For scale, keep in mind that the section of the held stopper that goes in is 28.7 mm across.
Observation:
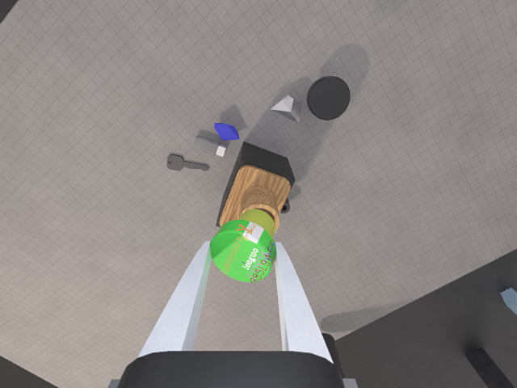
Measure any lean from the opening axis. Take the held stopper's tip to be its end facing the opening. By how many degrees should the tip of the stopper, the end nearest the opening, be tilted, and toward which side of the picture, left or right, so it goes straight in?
19° to the left

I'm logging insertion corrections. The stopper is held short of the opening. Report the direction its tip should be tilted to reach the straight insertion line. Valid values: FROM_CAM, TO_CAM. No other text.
FROM_CAM

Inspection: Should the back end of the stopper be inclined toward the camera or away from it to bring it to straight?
The back end should be inclined 5° toward the camera.

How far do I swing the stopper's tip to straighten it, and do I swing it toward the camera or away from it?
5°, away from the camera

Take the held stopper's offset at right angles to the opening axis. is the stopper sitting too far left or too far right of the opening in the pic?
too far left

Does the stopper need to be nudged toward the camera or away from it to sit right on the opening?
Away from it

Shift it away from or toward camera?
Away

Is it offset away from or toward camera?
Toward
